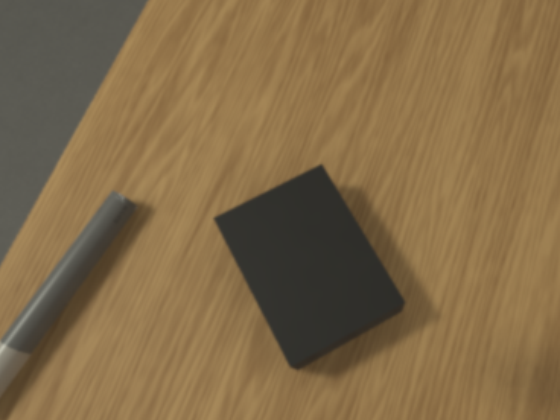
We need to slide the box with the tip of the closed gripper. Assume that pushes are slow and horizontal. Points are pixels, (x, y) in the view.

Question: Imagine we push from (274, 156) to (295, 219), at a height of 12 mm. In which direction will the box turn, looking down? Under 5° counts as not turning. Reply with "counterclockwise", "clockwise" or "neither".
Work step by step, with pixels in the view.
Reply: In the view, it goes mostly down.
The center of mass is at (309, 266).
The push's line passes through the center of mass.
Pushing down, through the center of mass, slides it with almost no turn.
Answer: neither
